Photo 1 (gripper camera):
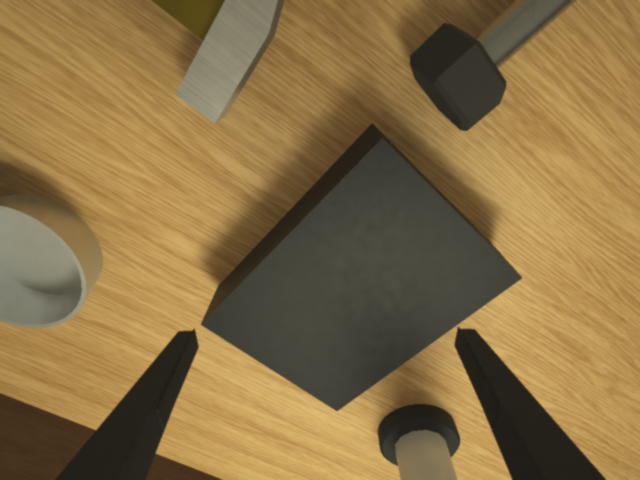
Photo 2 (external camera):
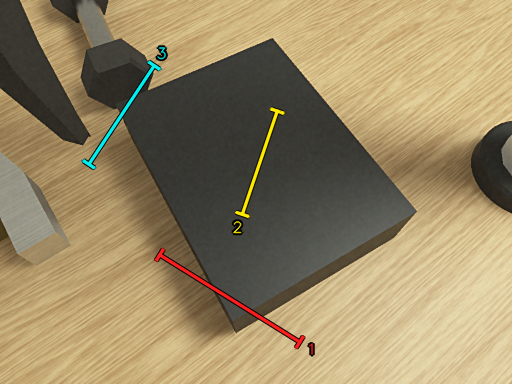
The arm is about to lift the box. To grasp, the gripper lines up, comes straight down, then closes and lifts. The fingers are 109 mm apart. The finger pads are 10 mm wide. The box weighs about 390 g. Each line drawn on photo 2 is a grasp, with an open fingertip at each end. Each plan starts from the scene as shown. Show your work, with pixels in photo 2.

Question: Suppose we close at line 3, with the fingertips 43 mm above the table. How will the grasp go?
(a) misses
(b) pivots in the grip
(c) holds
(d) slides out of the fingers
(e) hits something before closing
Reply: Open fingertips: [88, 164] and [154, 65]
Way in: clear.
The fingers overlap it by 10 mm from their tips.
They meet a corner or a slope.
That's too steep for friction to hold.
Answer: d

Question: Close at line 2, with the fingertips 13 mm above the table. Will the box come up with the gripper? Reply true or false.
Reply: Open fingertips: [242, 214] and [277, 111]
Way in: a finger hits the box at [285, 81].
Answer: false
